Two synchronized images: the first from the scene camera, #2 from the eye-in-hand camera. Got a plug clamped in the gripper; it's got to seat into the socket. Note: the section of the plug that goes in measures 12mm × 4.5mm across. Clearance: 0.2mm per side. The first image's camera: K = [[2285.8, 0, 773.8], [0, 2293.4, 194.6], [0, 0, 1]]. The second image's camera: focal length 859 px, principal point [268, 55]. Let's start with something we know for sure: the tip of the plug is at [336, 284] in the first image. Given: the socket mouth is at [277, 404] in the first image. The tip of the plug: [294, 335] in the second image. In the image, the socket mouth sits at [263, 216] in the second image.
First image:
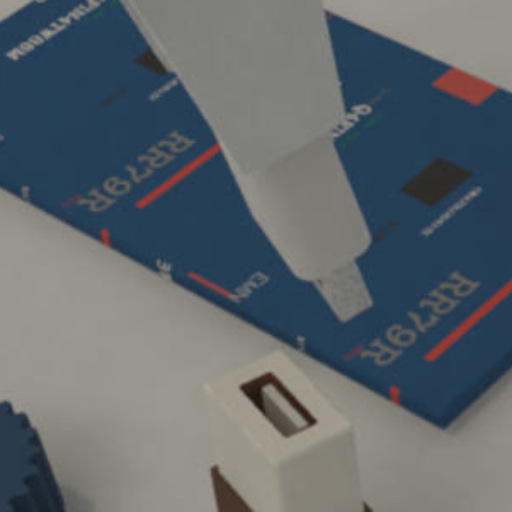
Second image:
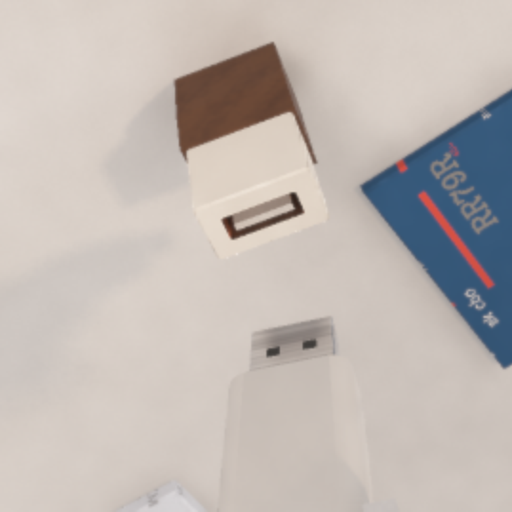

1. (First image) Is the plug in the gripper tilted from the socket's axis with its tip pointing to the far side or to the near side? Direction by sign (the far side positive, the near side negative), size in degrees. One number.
+11
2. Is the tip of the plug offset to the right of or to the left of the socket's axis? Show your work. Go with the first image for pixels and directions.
Tip at [336, 284], socket at [277, 404]
Gap along the axis ≈ 15.6 mm
Pushed straight in, it lands at [348, 376]
Its miss has a component of 73.7 px right
Scale that way ≈ 7.85 px/mm
Offset = 73.7 / 7.85 = 9.4 mm
So: Right
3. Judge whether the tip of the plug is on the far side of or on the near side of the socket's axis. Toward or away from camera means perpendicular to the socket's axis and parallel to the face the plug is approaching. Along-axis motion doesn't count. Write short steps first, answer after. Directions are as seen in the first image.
The first image: tip at [336, 284], socket at [277, 404]
The second image: tip at [294, 335], socket at [263, 216]
Let g be the gap along the axis, d the offset away from the first image's camera, and s the offset to the right in the first image
s ≈ 9.4 mm
In the first image it looks 13.7 mm out along the axis: 0.74 g + 0.67 d - 0.01 s = 13.7
In the second image it looks 0.8 mm across the axis (right is positive): 0.96 d - 0.26 s = 0.8
Solving: g = 15.6 mm, d = 3.4 mm
So: Far side
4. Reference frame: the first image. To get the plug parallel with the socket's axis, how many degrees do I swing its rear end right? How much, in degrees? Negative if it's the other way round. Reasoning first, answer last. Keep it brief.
Tip at [336, 284]
20 mm back along its center line: [293, 185]
If it were straight, that would be at [320, 158]
The difference has a component of 30.9 px left
At about 8.44 px/mm, that's 30.9 / 8.44 = 3.7 mm
Its rear end leans asin(3.7 / 20) = 11° that way, so its tip points right
So: +11
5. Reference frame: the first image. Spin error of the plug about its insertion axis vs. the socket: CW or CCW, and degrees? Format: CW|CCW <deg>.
CW 5
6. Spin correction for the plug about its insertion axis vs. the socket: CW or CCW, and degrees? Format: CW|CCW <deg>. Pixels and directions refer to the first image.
CCW 5
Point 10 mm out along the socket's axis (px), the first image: [269, 346]
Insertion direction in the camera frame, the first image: [-0.02, 0.79, 0.61]
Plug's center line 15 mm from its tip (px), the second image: [295, 408]
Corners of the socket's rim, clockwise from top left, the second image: [220, 218], [295, 190], [305, 213], [231, 240]
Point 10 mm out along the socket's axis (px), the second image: [273, 261]
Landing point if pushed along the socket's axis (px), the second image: [277, 260]
